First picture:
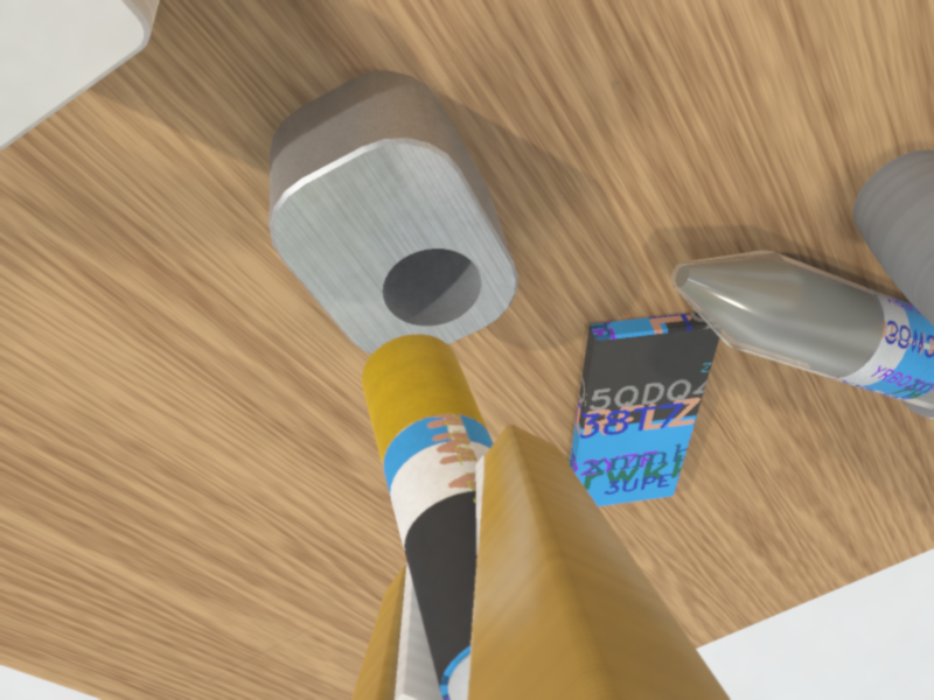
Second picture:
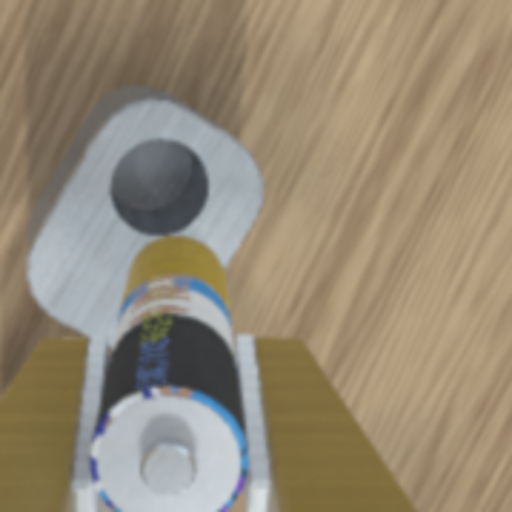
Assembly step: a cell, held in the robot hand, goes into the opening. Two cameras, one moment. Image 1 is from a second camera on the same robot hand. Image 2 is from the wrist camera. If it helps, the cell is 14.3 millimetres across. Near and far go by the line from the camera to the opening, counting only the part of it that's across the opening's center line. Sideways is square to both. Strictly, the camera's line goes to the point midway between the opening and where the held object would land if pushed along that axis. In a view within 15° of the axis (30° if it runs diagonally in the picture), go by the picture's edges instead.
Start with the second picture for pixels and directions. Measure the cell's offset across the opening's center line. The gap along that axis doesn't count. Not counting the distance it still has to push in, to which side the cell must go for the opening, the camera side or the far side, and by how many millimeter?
To the camera side, 7.1 mm.
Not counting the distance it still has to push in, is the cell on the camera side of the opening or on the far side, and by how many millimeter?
On the far side, 7.1 mm.
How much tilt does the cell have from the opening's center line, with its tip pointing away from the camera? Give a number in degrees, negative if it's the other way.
4.3
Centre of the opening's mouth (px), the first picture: (432, 288)
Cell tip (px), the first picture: (410, 373)
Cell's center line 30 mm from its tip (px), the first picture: (461, 525)
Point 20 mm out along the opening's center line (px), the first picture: (449, 370)
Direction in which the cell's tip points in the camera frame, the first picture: [-0.25, -0.57, 0.78]
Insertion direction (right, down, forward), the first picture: [-0.17, -0.68, 0.71]
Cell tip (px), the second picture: (176, 281)
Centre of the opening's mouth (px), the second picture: (160, 188)
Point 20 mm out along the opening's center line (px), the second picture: (177, 217)
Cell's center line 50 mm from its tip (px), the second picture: (168, 463)
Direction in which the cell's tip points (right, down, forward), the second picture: [0.02, -0.21, 0.98]
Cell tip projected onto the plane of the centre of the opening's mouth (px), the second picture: (155, 235)
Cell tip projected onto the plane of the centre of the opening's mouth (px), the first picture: (392, 268)
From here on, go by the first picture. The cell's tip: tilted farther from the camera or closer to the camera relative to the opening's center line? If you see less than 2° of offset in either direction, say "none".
Farther
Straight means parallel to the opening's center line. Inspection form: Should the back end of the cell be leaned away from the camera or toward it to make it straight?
The back end should be leaned 7.0° away from the camera.
